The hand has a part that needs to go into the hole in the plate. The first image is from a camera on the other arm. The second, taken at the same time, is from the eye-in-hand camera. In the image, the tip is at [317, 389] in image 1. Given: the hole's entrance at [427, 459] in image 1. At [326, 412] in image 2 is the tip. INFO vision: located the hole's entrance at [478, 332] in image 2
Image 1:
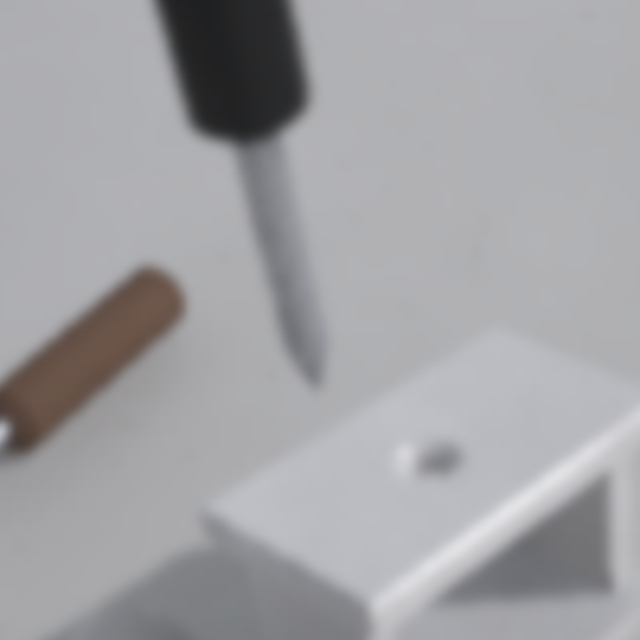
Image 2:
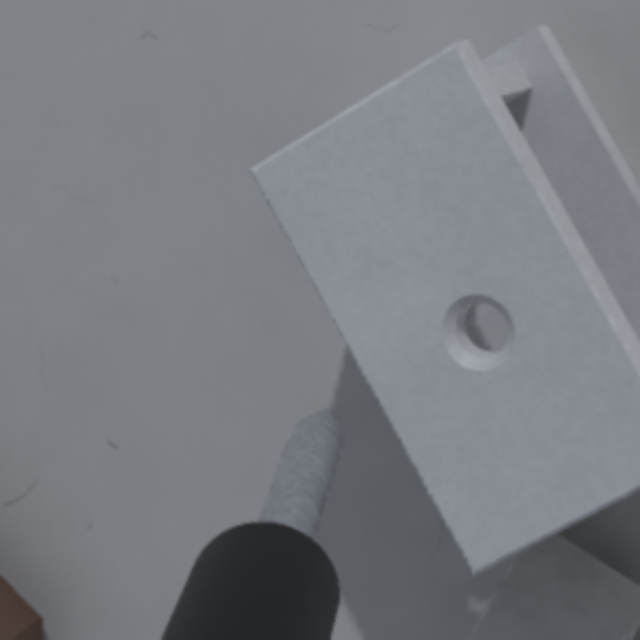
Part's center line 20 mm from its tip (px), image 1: [283, 249]
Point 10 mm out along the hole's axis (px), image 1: [418, 371]
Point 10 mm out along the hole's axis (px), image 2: [440, 357]
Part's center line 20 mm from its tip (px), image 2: [296, 498]
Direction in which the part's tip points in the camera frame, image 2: [0.00, -0.18, 0.98]
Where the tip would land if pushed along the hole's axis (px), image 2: [334, 407]
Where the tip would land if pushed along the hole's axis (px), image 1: [319, 404]

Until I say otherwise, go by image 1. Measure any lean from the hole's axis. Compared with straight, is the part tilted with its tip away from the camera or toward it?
It's tilted with its tip away from the camera.

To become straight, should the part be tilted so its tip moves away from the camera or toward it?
It should be tilted so its tip moves toward the camera.

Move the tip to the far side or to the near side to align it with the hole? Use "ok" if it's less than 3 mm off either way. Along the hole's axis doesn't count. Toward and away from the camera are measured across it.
Near side

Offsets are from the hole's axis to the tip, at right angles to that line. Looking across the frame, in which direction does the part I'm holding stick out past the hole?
To the left.

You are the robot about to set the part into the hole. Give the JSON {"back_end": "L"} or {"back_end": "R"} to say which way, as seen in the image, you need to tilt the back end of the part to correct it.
{"back_end": "R"}

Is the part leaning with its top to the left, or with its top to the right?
Top to the left

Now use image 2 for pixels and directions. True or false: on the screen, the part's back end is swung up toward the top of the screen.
False

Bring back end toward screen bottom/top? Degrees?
Toward screen top, 5°

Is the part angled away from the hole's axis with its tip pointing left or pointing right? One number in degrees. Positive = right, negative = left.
-16

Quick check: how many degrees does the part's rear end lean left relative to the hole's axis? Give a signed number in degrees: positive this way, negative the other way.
-16
